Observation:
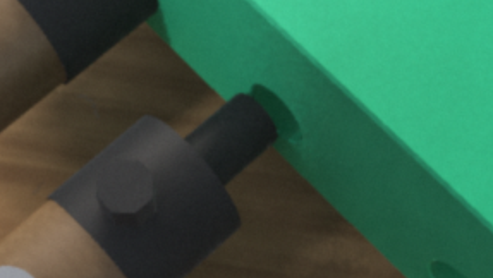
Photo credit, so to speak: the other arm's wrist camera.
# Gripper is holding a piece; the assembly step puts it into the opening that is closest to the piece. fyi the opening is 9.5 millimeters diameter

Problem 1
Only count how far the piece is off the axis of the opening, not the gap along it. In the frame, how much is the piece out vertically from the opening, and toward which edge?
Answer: 1.3 mm, toward the top edge
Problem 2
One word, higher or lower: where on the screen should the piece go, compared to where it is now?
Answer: lower
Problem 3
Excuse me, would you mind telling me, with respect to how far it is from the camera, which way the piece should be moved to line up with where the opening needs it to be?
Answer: Nearer the camera
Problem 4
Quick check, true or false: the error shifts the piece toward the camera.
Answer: False
